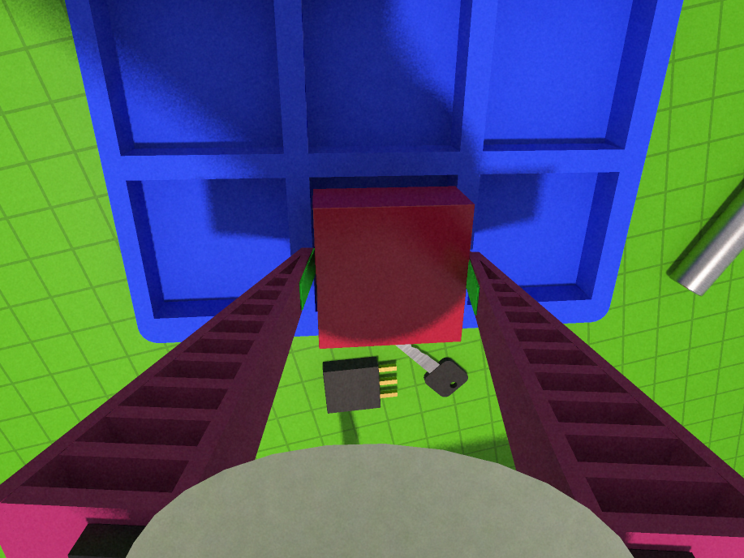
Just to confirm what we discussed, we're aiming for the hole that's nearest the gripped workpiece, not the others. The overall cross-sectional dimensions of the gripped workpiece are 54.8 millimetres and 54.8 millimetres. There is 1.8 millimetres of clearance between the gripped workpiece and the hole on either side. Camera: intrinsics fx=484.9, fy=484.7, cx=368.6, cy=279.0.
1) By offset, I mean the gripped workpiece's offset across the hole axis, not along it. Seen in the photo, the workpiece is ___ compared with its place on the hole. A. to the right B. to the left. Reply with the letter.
B

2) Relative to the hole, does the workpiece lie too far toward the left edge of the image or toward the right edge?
It lies too far toward the left edge.

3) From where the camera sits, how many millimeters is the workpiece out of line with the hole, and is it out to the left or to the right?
0.9 mm, to the left

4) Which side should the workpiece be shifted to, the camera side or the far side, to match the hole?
The camera side, 1.2 mm.
